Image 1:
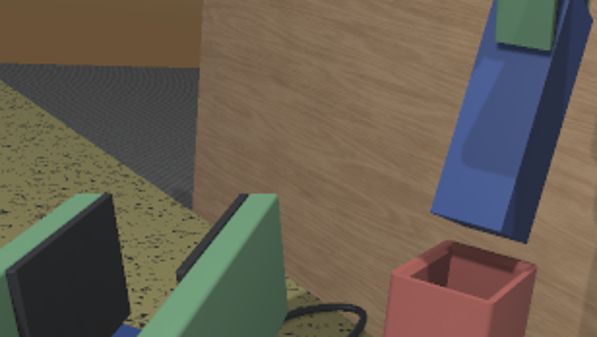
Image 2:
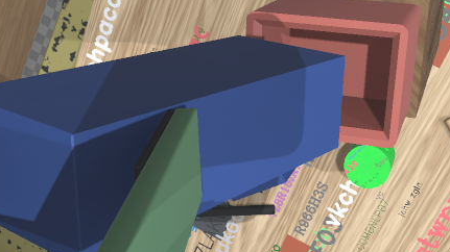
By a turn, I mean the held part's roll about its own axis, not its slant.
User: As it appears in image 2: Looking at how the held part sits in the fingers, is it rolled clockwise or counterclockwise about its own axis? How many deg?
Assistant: clockwise, 3°
